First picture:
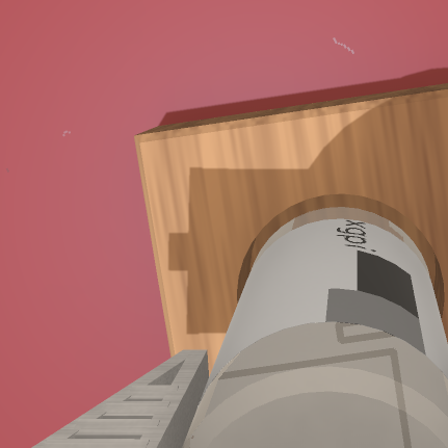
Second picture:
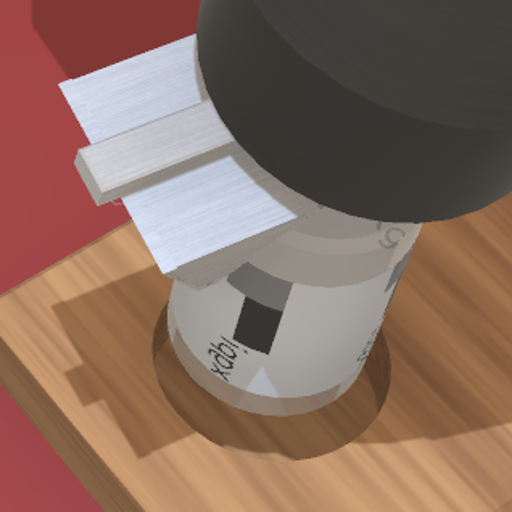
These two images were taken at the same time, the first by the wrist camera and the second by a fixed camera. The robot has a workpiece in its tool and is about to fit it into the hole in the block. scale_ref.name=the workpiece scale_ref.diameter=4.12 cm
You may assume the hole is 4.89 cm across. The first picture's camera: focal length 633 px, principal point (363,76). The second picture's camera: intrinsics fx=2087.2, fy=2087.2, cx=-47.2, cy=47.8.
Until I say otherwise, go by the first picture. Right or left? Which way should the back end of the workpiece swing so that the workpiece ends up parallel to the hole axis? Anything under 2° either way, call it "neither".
neither

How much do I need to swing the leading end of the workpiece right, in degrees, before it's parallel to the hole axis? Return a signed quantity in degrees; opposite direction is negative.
1

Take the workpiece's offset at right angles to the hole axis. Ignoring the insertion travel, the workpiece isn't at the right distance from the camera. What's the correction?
Move it farther from the camera.

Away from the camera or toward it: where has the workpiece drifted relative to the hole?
Toward it
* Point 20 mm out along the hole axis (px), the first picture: (337,335)
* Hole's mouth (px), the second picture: (271,355)
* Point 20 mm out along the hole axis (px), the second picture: (283,301)
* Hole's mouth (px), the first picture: (340,296)
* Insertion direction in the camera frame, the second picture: [0.00, 0.65, 0.76]

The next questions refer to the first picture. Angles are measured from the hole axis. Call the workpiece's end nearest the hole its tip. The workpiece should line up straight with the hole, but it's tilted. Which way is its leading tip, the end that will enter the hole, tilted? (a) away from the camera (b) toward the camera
b
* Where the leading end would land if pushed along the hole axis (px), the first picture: (341,283)
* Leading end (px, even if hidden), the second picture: (266,329)
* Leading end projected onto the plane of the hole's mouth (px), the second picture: (263,343)
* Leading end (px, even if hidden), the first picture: (340,291)
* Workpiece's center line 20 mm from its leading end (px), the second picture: (282,279)

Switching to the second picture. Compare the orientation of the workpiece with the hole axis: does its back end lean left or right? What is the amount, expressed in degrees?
3° right

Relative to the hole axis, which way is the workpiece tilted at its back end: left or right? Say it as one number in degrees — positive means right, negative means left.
3
